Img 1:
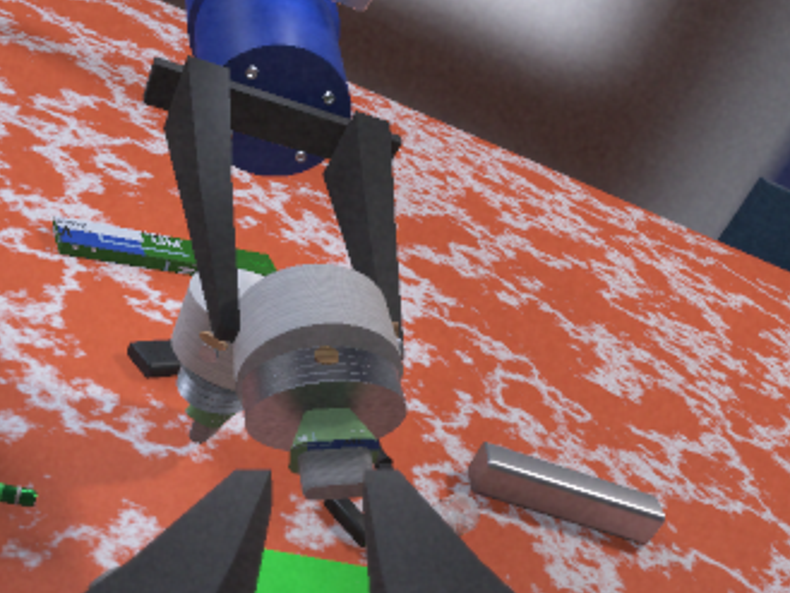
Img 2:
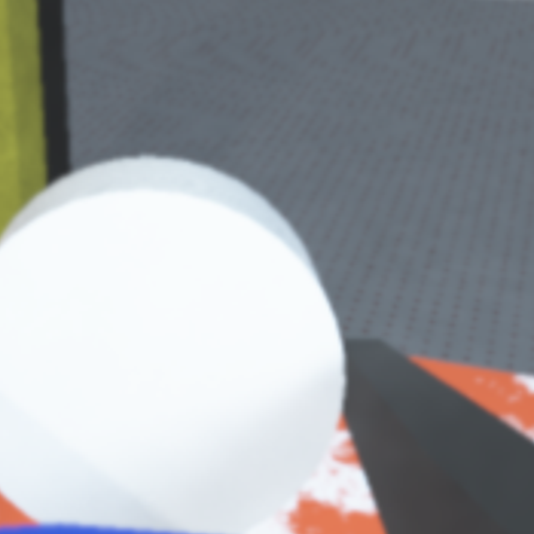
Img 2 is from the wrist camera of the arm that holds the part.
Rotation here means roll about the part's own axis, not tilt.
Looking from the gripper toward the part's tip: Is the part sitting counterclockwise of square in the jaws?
no

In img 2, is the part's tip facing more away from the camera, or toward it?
away

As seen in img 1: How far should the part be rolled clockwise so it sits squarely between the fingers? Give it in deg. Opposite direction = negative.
19

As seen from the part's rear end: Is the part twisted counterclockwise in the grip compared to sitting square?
no
